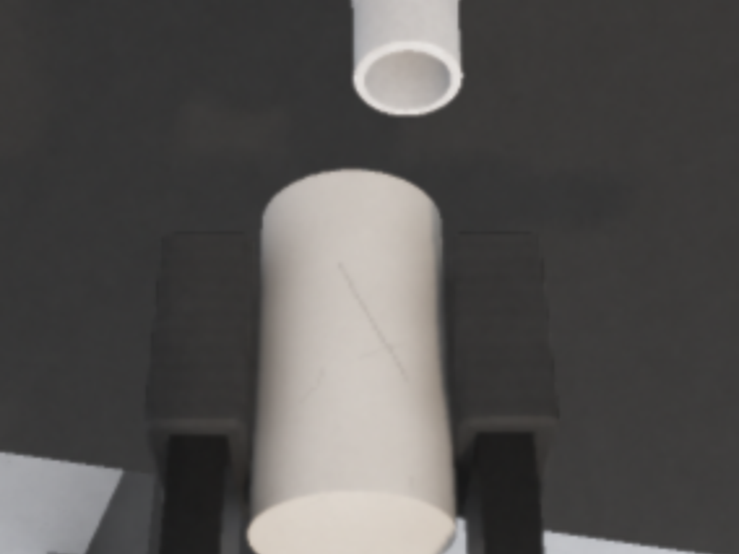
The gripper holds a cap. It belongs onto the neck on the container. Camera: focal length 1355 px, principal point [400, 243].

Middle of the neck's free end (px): [407, 80]
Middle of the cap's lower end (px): [351, 224]
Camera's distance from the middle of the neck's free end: 13.3 cm
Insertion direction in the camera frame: [-0.02, -0.81, 0.59]
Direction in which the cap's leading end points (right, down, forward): [-0.02, -0.81, 0.59]
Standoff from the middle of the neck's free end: 13.8 mm
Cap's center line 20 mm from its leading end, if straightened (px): [351, 411]
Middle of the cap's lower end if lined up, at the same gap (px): [411, 191]
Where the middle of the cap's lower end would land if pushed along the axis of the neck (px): [352, 114]
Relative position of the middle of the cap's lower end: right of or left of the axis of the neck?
Left
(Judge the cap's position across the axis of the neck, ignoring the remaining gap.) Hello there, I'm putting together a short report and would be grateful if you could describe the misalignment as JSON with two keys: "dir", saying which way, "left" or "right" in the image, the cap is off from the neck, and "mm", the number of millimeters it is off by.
{"dir": "left", "mm": 5.5}
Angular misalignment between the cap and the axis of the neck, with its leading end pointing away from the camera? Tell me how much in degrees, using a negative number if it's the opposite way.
0
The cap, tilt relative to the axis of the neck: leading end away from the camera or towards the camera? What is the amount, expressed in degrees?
0 degrees
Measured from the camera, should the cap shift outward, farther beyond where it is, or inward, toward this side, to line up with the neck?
Inward
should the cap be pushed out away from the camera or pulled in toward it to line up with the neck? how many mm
pulled in toward the camera, 4.8 mm
